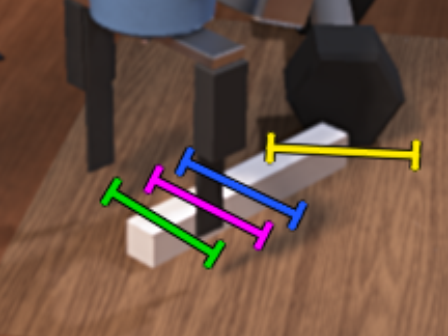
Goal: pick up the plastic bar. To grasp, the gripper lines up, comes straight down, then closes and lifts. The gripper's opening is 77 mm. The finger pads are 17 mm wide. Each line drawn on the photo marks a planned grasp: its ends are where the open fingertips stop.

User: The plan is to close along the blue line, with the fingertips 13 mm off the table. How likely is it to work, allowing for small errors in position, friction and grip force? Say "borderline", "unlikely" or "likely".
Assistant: likely
